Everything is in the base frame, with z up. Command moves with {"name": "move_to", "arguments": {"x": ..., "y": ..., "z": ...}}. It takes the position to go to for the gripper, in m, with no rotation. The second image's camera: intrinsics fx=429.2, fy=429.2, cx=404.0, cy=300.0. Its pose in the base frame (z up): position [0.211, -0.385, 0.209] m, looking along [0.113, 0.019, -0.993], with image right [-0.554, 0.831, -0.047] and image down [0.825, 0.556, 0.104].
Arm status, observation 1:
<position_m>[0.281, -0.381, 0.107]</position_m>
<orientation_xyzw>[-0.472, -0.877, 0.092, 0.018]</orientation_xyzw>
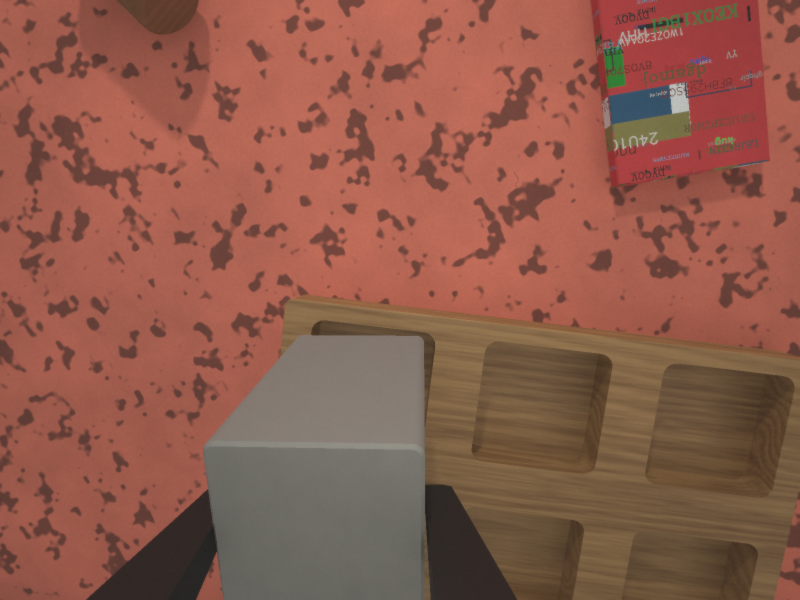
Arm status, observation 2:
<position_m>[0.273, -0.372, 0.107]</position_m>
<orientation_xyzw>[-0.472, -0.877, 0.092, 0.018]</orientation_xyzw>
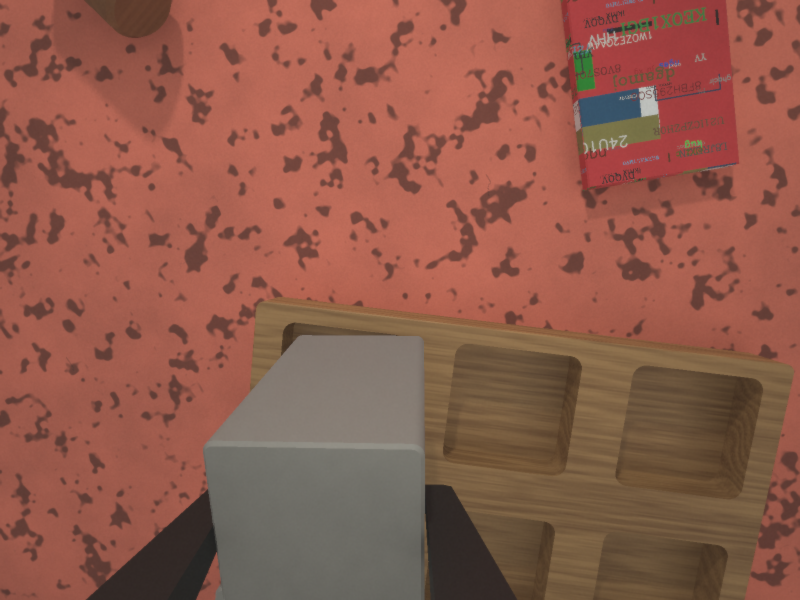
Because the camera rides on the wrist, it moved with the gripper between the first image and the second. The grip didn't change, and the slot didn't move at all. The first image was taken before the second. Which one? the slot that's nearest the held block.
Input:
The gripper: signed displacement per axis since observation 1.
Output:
[-0.008, 0.009, 0.000]
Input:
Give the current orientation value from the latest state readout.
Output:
[-0.472, -0.877, 0.092, 0.018]
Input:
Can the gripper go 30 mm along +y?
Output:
{"name": "move_to", "arguments": {"x": 0.273, "y": -0.342, "z": 0.107}}
